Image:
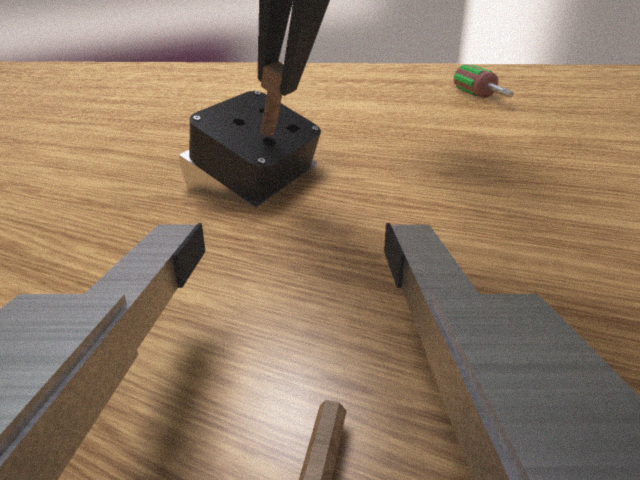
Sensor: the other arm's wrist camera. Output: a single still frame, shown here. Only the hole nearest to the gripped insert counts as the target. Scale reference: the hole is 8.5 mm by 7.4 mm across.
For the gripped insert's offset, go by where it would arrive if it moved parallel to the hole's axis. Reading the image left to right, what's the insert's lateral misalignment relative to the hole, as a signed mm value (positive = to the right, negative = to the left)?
-2.3 mm
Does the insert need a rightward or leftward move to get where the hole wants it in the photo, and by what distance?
Rightward, 2.3 mm
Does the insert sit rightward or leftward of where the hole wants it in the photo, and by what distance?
Leftward, 2.3 mm
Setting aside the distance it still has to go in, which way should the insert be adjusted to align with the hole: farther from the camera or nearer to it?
Nearer
